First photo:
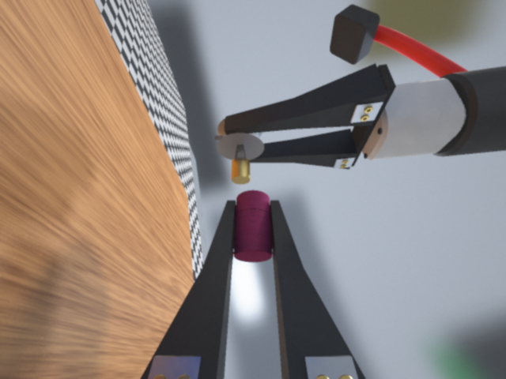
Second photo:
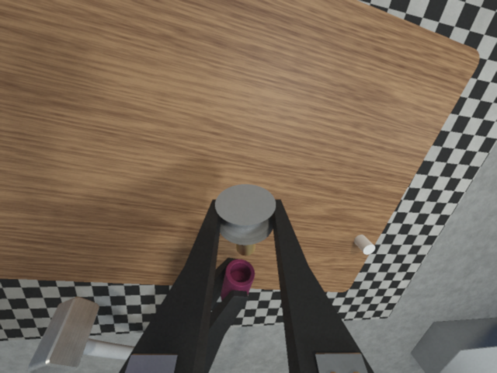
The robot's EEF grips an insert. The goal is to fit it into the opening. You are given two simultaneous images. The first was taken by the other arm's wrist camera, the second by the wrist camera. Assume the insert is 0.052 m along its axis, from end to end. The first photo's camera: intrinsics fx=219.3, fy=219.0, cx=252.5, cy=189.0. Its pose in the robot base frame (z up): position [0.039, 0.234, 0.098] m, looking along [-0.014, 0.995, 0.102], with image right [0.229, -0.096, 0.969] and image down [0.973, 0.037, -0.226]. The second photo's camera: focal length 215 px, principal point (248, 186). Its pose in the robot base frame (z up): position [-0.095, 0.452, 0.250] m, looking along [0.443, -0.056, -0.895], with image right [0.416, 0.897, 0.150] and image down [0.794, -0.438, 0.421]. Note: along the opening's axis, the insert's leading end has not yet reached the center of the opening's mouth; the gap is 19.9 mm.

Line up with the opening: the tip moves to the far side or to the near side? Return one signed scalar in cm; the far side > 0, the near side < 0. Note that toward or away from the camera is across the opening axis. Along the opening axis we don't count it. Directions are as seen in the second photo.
-1.0
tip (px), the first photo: (240, 180)
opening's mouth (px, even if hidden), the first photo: (253, 199)
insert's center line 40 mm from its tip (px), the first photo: (240, 141)
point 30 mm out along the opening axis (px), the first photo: (253, 169)
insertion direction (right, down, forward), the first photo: [0.00, 0.82, -0.57]
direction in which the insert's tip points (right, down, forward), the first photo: [0.03, 0.91, -0.42]
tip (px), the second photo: (245, 248)
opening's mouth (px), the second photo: (240, 271)
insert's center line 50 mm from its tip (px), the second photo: (245, 204)
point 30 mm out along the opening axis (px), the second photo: (246, 251)
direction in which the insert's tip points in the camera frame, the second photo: [-0.01, 0.79, 0.61]
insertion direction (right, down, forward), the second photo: [-0.18, 0.77, 0.61]
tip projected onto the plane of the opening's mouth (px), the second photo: (241, 261)
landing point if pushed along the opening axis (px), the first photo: (240, 200)
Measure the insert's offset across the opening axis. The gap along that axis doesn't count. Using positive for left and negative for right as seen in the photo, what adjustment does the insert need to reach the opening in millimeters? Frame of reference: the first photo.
-10 mm
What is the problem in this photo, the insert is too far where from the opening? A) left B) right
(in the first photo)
A
